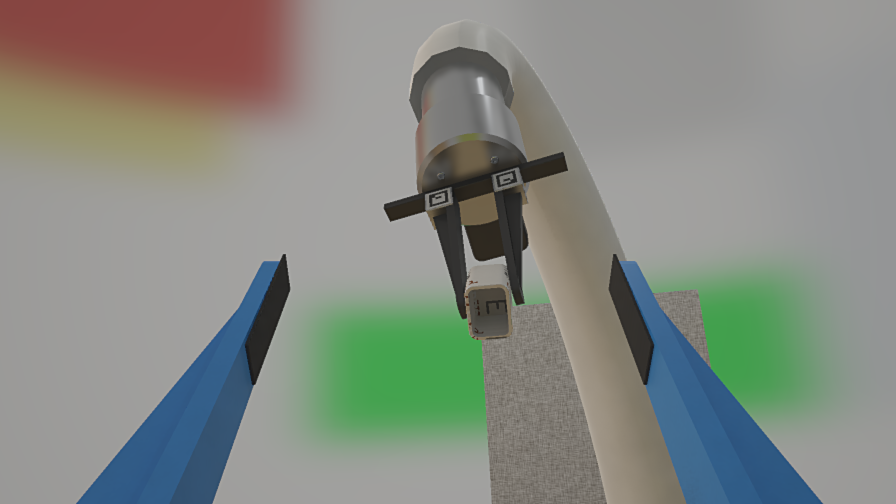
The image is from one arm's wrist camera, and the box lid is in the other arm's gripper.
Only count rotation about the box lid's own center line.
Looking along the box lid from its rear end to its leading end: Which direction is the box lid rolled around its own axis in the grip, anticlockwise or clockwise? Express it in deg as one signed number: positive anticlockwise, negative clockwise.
10.6
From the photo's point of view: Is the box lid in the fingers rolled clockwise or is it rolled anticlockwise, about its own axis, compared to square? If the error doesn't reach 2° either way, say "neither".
Clockwise
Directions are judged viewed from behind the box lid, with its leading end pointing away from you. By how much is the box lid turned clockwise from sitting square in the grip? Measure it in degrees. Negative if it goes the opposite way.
-10.6
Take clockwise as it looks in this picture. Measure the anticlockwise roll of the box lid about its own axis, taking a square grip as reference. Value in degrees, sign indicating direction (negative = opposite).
-10.6
